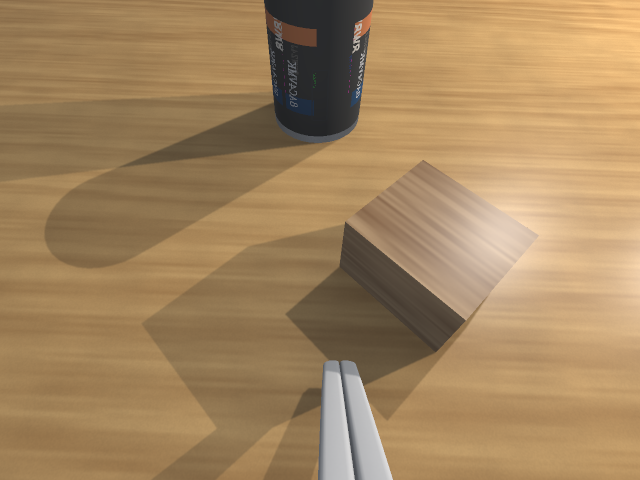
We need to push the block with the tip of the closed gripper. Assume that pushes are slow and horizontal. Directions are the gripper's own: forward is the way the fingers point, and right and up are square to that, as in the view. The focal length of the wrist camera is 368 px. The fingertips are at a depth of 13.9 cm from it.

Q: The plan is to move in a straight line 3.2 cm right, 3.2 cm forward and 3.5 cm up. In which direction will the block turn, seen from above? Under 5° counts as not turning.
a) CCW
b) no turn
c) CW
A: c
